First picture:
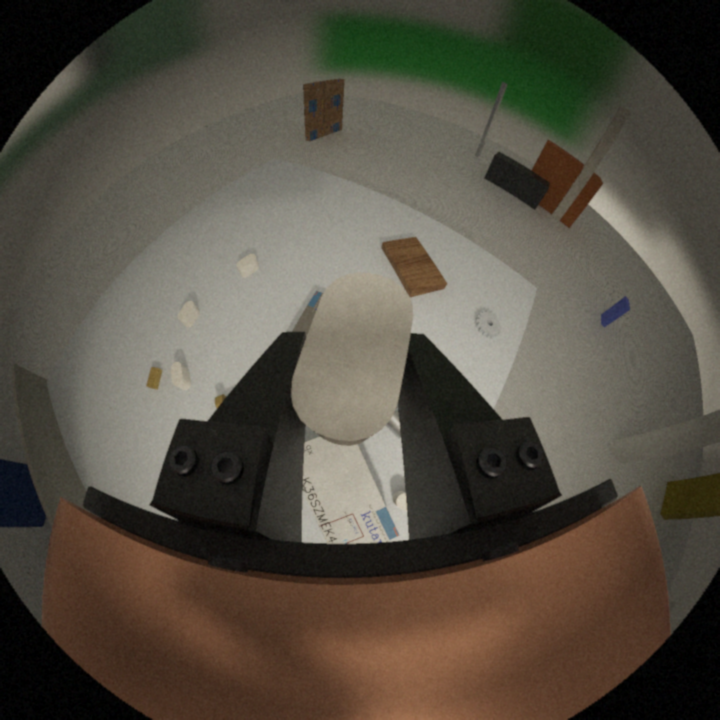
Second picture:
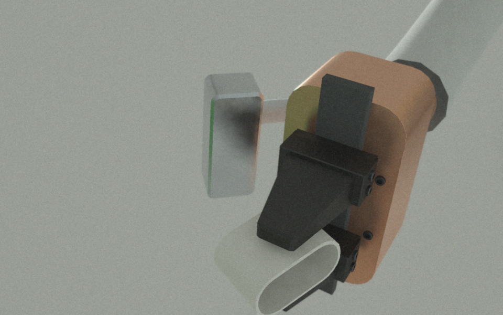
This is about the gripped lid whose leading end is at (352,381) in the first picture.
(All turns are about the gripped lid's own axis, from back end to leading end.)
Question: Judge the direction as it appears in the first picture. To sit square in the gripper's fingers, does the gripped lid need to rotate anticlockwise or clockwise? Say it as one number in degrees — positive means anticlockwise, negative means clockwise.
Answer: 14

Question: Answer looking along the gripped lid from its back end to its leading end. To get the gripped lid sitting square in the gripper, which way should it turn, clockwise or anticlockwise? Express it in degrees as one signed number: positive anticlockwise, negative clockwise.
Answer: 14
